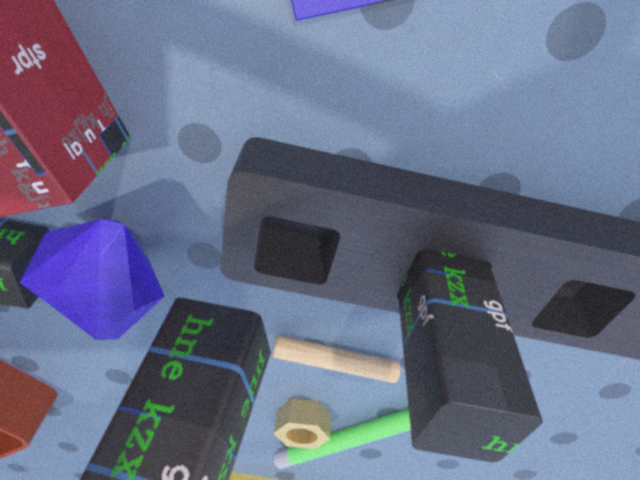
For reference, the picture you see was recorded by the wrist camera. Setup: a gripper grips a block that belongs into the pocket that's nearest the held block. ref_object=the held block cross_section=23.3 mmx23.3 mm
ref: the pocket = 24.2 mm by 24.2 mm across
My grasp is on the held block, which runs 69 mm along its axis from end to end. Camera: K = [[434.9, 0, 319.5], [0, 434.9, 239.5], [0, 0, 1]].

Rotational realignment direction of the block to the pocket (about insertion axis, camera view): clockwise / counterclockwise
clockwise
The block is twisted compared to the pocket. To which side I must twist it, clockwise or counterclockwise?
Clockwise
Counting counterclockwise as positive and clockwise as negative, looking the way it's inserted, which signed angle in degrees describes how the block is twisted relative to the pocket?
12°
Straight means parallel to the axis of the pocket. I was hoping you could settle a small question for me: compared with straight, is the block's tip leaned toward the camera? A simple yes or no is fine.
Yes
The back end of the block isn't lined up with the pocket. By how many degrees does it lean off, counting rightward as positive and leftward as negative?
-7°
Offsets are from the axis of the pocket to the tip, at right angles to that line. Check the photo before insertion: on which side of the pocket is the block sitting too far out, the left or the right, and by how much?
The left, 14.6 mm
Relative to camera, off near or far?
Far
